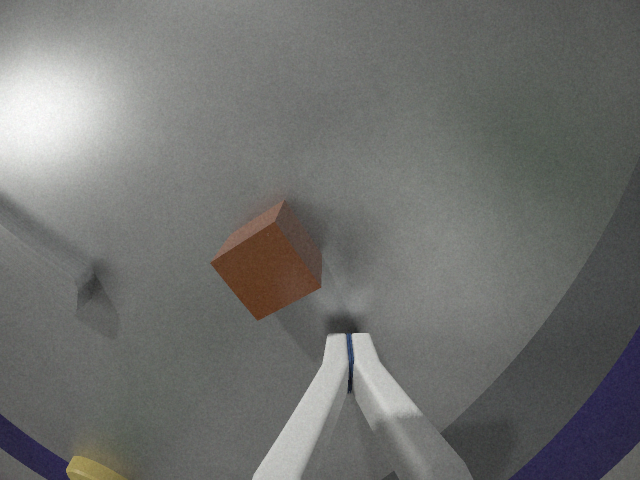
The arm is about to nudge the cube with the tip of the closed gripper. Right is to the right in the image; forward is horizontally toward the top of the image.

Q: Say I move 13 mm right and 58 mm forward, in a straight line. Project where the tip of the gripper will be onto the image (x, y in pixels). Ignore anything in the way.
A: (392, 218)

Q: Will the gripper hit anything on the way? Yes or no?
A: No
